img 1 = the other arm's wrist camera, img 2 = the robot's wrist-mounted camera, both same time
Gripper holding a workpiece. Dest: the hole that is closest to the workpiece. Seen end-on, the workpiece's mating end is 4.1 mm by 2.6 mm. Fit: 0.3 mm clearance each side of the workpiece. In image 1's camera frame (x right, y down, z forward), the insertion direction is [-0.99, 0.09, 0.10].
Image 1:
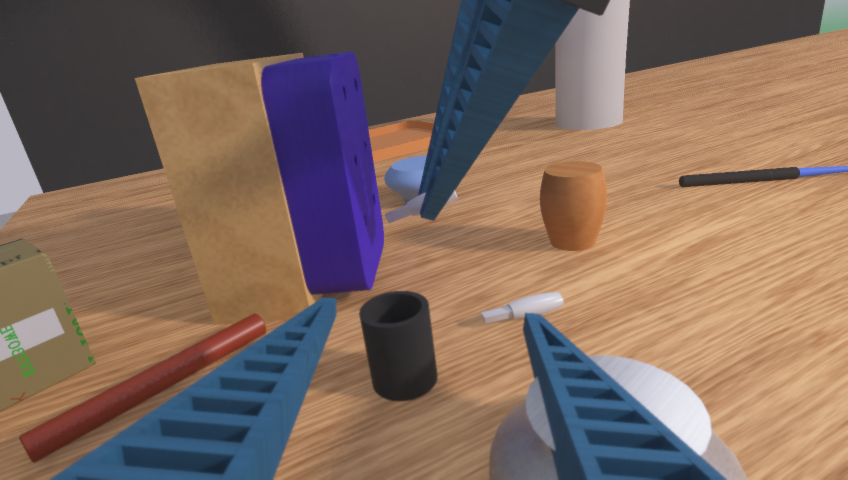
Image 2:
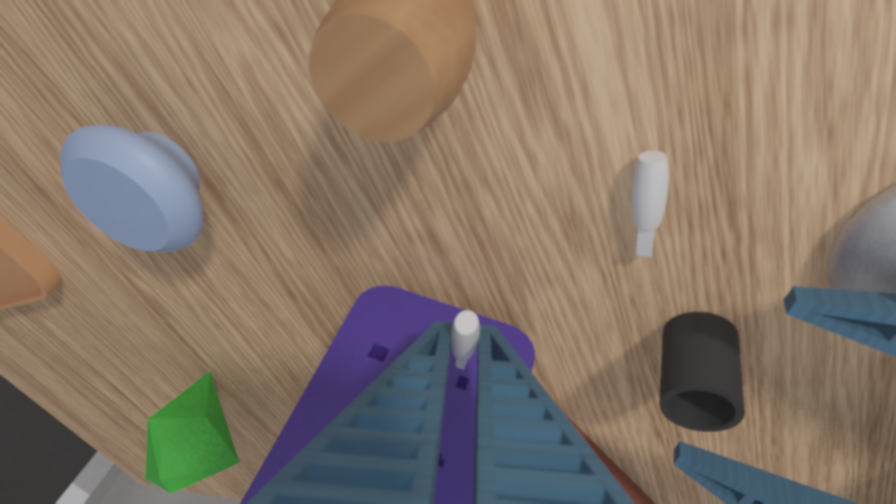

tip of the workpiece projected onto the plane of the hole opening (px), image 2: (457, 377)
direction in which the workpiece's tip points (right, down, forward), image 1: [-0.92, 0.35, 0.17]
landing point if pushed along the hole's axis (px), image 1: (366, 220)
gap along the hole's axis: 8.9 mm
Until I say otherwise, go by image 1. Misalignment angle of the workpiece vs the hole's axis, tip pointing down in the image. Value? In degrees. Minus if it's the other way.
+16
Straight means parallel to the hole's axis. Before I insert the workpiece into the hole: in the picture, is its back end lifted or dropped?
Lifted
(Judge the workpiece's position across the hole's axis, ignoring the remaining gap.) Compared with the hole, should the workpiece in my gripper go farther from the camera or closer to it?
It should go closer to the camera.
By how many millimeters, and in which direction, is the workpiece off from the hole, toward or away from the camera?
2.0 mm away from the camera
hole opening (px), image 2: (462, 381)
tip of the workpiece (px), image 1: (387, 218)
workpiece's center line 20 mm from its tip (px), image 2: (464, 338)
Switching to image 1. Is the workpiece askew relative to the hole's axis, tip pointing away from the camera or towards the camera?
away
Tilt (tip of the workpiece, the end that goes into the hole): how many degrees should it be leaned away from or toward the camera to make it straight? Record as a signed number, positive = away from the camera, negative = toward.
-4°
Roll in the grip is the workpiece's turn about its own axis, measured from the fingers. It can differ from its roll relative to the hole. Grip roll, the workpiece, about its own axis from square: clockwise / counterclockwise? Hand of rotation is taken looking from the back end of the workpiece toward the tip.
clockwise
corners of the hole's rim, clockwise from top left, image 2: (459, 374), (469, 377), (465, 389), (455, 386)
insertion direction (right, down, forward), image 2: [-0.13, 0.69, 0.71]
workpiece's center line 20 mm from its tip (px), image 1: (429, 201)
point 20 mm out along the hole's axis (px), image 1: (412, 216)
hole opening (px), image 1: (365, 220)
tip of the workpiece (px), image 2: (462, 362)
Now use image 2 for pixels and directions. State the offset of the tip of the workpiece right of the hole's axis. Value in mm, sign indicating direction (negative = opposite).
-1.8
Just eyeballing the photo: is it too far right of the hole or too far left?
It's too far left.
